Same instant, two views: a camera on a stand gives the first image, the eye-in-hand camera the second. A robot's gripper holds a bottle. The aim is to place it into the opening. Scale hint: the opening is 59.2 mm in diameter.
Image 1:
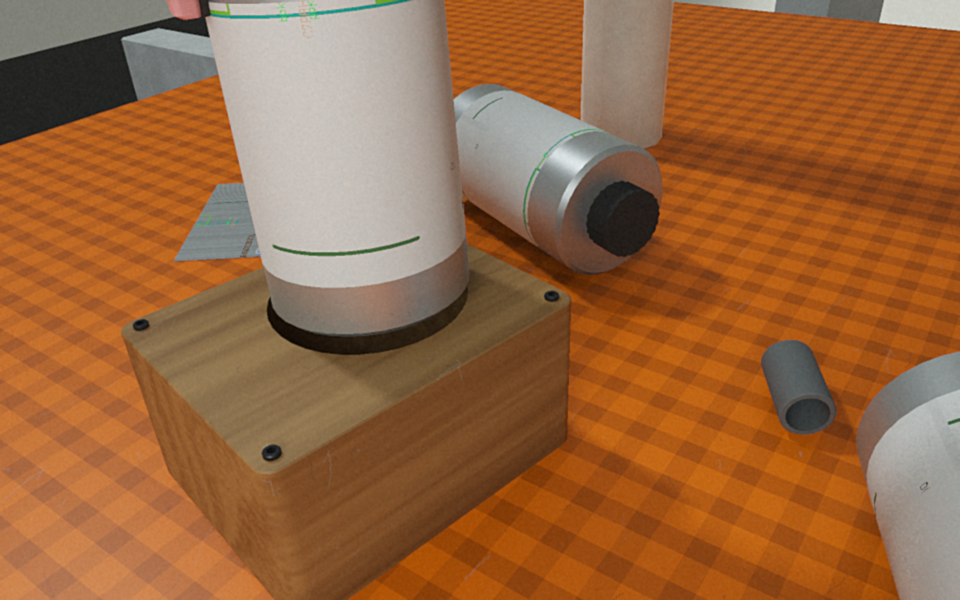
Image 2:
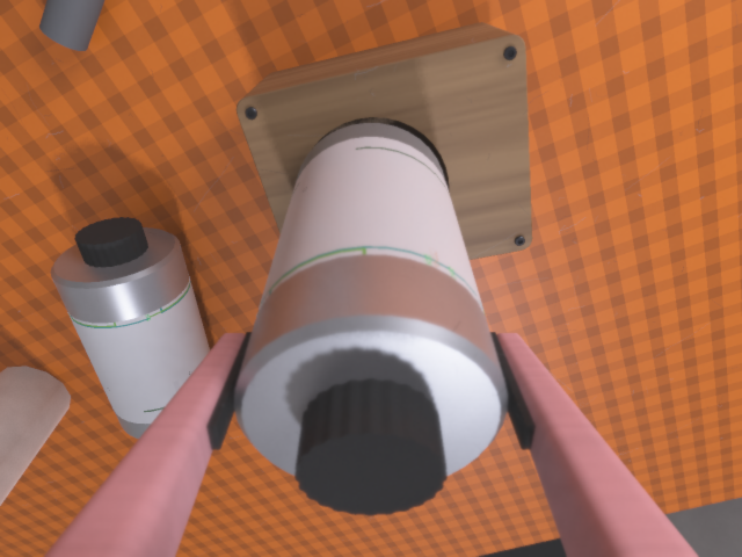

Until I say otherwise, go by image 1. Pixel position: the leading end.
[372, 288]
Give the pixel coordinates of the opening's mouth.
[368, 295]
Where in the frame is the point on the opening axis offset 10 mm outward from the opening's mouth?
[364, 266]
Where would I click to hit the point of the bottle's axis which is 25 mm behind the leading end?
[359, 209]
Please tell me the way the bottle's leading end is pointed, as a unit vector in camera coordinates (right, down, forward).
[0.08, 0.87, 0.48]
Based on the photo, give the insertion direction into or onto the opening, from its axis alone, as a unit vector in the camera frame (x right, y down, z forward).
[0.04, 0.84, 0.54]
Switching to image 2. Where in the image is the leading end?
[370, 195]
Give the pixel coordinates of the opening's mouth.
[374, 194]
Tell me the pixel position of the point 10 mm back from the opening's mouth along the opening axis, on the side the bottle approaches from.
[374, 204]
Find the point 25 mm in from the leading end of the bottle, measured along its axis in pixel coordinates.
[370, 227]
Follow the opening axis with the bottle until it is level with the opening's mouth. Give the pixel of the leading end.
[370, 192]
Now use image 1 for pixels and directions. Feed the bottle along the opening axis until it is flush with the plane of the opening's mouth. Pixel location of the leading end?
[373, 294]
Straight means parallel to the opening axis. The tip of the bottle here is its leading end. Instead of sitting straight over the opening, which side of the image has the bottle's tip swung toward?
Right
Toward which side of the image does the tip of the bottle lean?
Right
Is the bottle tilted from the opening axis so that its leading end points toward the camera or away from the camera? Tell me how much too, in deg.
4.1° toward
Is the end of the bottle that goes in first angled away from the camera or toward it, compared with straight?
toward
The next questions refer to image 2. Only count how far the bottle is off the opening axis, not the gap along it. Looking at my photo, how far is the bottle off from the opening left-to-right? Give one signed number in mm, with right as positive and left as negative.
-1 mm
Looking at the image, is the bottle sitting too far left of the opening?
Yes
